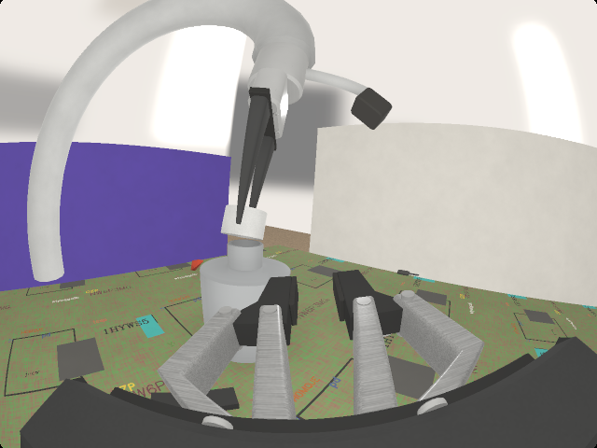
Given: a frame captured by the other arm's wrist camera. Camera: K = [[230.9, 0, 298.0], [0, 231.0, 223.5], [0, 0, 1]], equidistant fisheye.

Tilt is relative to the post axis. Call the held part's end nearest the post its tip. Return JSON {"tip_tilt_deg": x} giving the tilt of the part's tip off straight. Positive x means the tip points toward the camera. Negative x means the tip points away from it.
{"tip_tilt_deg": 14}
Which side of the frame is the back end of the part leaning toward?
Right
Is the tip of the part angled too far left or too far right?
Too far left
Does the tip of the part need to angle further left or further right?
Further right
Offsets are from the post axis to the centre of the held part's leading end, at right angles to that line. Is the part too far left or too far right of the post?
left
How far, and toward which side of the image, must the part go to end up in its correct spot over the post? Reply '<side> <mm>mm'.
right 4mm
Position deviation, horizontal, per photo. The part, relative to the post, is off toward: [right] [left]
Left
